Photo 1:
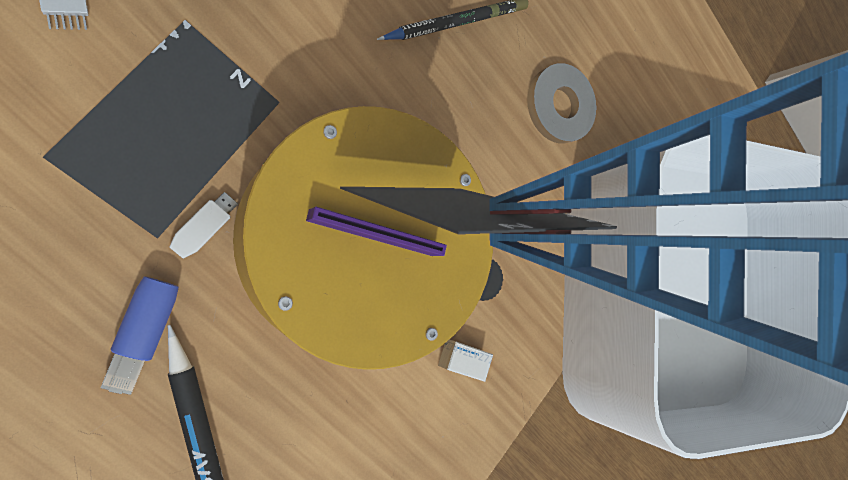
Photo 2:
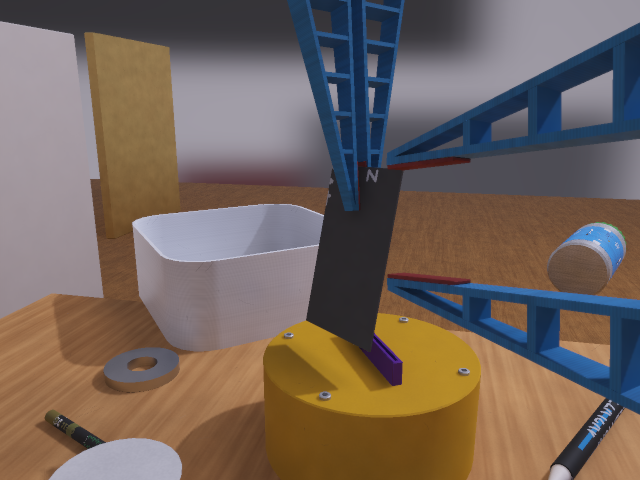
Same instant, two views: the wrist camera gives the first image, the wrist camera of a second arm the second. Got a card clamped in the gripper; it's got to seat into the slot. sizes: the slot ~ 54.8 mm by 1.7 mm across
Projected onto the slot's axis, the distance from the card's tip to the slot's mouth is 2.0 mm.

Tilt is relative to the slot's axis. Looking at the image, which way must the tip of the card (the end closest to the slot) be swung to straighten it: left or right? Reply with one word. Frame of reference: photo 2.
right

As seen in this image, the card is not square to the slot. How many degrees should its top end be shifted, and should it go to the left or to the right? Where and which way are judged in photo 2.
9 degrees, to the left

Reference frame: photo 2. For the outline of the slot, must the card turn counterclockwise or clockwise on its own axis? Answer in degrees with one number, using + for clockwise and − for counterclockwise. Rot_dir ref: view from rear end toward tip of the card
+16

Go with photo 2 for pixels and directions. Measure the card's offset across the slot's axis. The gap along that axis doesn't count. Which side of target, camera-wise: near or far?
Near.

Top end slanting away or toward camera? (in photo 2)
away

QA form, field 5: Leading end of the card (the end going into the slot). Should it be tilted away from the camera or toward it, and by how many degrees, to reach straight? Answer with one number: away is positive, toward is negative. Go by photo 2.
12°
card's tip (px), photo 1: (403, 188)
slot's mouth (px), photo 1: (383, 232)
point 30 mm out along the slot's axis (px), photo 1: (413, 228)
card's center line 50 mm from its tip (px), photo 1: (470, 208)
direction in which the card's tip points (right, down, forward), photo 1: [-0.47, -0.21, 0.86]
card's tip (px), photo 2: (335, 335)
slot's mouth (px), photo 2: (373, 336)
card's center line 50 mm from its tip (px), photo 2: (352, 238)
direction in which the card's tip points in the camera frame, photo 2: [-0.17, 0.98, 0.06]
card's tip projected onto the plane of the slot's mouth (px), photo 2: (335, 338)
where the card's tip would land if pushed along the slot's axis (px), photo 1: (401, 189)
